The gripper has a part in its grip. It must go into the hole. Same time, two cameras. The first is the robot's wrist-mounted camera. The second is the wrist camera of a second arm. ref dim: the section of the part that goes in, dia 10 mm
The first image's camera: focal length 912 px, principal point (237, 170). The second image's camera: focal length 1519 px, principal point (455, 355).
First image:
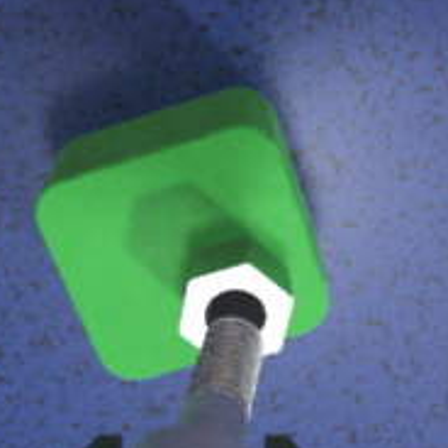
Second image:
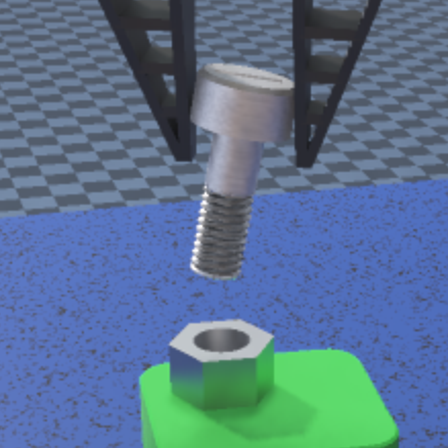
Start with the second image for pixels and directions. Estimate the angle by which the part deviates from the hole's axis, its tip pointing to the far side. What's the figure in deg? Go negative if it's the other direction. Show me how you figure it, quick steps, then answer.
If it were straight, the part would be seen about 67° from end-on
It's seen about 72° from end-on
Its back end leans 72 - 67 = 5° to the far side, so its tip points to the near side
Answer: -5
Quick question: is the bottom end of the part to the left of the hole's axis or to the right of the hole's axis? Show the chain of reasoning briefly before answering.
Tip at (215, 271), hole at (222, 340)
Gap along the axis ≈ 17.7 mm
Pushed straight in, it lands at (217, 353)
Its miss has a component of 5.2 px left
Scale that way ≈ 5.05 px/mm
Offset = 5.2 / 5.05 = 1.0 mm
Answer: left
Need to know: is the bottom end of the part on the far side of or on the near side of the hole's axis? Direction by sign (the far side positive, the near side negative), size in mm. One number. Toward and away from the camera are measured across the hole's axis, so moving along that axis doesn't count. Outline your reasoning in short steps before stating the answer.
The second image: tip at (215, 271), hole at (222, 340)
The first image: tip at (234, 340), hole at (235, 316)
Let g be the gap along the axis, d the offset away from the second image's camera, and s the offset to the right in the second image
s ≈ -1.0 mm
In the second image it looks 13.3 mm out along the axis: 0.91 g + 0.43 d = 13.3
In the first image it looks 3.8 mm out along the axis: 0.52 g + 0.84 d + 0.15 s = 3.8
Solving: g = 17.5 mm, d = -6.1 mm
Answer: -6.1
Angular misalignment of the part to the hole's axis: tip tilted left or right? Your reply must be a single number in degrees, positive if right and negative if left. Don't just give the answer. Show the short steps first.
Tip at (215, 271)
30 mm back along its center line: (241, 121)
If it were straight, that would be at (212, 121)
The difference has a component of 29.7 px right
At about 5.43 px/mm, that's 29.7 / 5.43 = 5.5 mm
Its back end leans asin(5.5 / 30) = 11° that way, so its tip points left
Answer: -11
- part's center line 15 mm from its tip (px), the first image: (217, 406)
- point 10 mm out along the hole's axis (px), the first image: (235, 347)
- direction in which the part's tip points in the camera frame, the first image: [0.17, -0.47, 0.87]
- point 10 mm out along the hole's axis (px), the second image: (221, 294)
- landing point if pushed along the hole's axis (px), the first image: (235, 284)
